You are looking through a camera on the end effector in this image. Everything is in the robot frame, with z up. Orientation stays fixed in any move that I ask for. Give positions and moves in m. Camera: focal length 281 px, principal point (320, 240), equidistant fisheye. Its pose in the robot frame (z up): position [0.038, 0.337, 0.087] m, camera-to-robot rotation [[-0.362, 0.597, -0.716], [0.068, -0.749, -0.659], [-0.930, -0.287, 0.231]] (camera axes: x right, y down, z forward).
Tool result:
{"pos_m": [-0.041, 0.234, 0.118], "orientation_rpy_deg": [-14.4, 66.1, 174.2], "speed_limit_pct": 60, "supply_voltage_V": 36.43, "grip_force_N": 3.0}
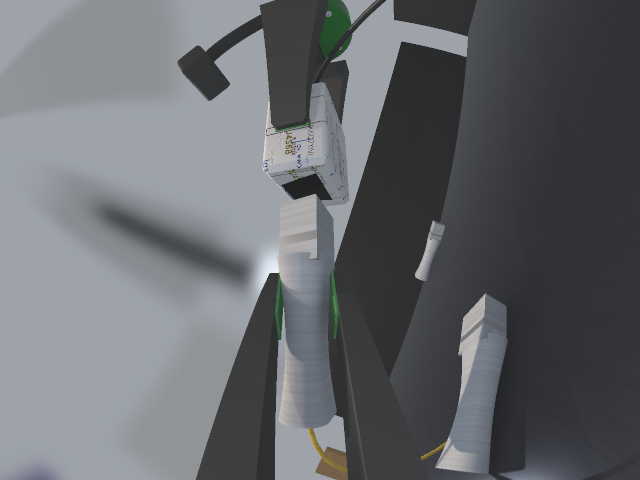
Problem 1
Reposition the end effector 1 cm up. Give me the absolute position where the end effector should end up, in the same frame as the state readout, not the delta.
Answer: [-0.041, 0.234, 0.128]
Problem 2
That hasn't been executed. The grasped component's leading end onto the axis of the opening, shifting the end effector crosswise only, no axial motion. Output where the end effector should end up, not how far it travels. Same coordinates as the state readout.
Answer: [-0.041, 0.234, 0.118]
